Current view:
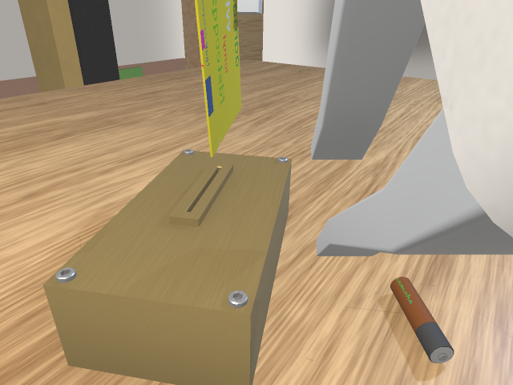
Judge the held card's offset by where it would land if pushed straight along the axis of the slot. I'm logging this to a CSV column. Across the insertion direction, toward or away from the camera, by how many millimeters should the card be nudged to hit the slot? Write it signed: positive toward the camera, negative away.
-3.3

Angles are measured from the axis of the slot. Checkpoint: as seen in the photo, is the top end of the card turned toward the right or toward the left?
left

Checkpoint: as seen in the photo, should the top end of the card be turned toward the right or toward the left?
right

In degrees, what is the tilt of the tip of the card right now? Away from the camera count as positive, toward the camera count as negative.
+9°

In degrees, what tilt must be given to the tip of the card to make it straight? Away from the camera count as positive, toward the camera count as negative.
-9°

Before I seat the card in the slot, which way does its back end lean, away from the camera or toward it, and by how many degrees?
Toward the camera, by 9 degrees.

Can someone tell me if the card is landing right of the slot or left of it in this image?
It's landing right of it.

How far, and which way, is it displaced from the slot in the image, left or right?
12.3 mm right
